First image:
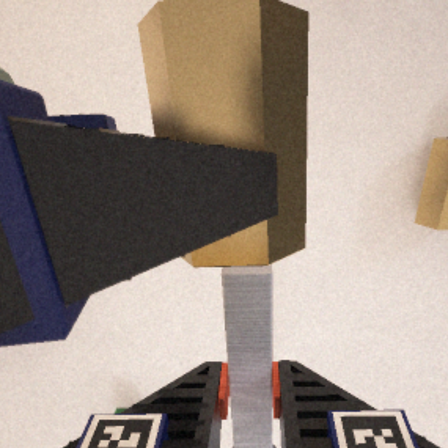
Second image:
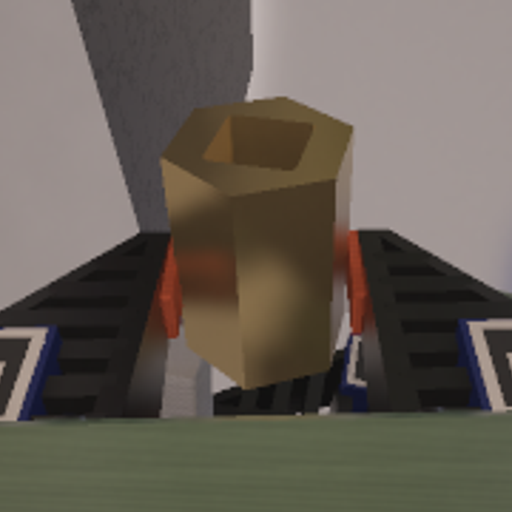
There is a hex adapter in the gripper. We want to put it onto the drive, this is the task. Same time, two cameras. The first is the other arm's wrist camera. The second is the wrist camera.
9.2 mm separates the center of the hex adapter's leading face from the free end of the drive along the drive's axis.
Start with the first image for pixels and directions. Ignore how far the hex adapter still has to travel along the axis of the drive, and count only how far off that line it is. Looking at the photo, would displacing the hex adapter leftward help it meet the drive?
No
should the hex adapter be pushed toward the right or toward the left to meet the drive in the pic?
toward the right
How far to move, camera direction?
18.2 mm away from the camera.
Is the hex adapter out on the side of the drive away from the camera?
No
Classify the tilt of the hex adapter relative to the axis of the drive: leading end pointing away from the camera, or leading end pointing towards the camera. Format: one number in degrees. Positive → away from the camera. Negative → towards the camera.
-3
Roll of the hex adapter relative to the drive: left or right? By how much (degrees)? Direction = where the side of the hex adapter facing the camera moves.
4 deg left
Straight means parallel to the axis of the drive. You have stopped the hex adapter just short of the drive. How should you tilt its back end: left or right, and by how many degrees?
Right, 2°
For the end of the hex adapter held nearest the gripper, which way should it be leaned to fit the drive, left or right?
right
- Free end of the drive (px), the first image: [247, 265]
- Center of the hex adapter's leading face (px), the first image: [238, 250]
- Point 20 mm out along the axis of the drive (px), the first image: [244, 180]
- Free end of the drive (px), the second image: [169, 348]
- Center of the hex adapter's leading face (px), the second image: [268, 330]
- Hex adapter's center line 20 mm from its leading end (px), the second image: [264, 237]
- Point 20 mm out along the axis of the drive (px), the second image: [162, 262]
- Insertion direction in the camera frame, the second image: [-0.06, 0.78, 0.62]
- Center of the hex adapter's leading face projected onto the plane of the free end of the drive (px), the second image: [266, 367]
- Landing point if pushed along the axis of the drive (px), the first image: [240, 292]
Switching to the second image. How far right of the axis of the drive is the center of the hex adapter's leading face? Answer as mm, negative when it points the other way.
17.4
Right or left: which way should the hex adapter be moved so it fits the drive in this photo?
left
